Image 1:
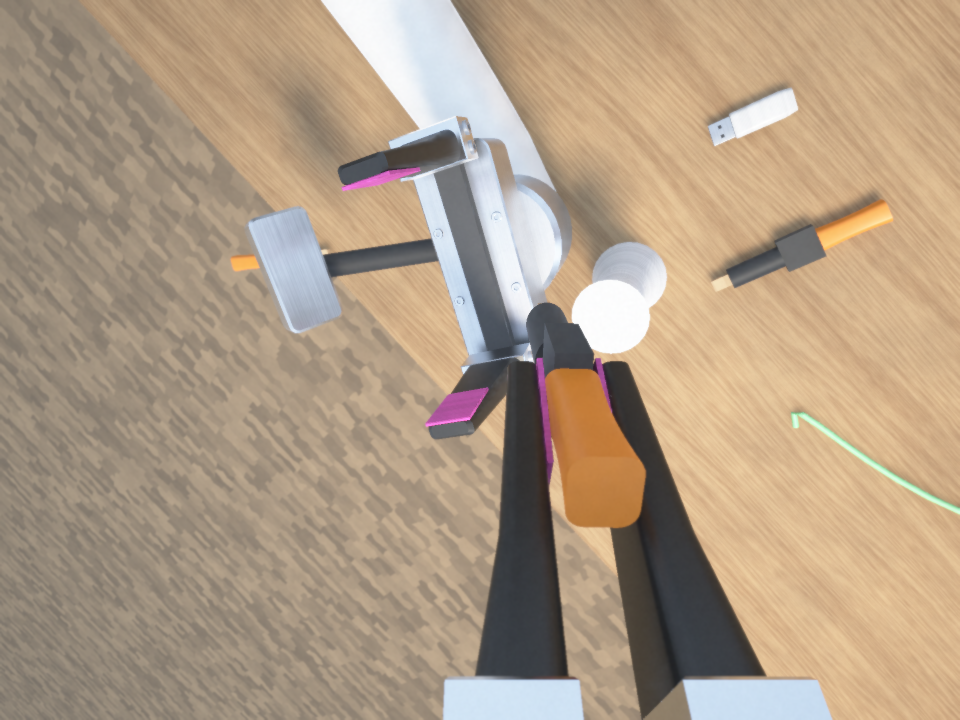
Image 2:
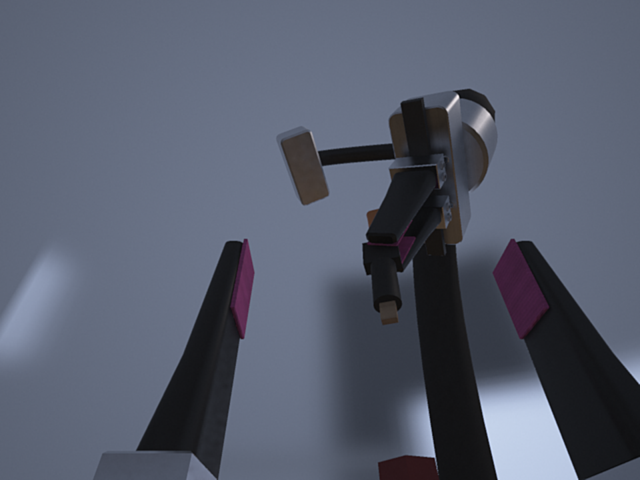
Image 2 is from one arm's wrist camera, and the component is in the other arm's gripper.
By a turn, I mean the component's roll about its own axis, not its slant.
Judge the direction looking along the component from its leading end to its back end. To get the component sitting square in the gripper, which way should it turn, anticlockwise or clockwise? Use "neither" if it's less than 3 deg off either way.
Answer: neither

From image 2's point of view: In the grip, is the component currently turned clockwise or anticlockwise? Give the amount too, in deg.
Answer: 1 deg anticlockwise

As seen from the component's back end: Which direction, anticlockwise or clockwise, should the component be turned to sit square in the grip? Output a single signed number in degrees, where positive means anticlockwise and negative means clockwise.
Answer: 1

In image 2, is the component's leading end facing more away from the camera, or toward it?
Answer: Toward
